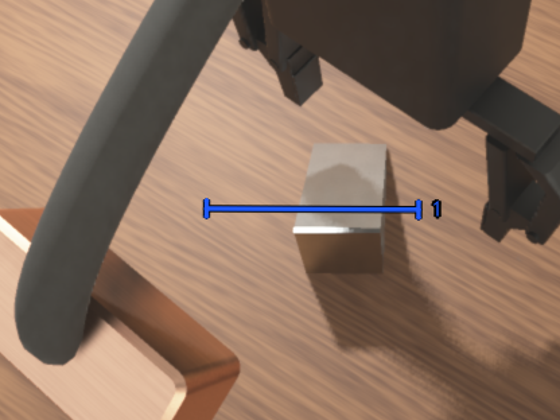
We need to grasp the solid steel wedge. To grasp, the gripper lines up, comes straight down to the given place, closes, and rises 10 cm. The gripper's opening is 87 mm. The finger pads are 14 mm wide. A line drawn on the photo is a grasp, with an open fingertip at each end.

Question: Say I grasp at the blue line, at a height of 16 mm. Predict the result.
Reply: It's held firmly, and lifts cleanly.
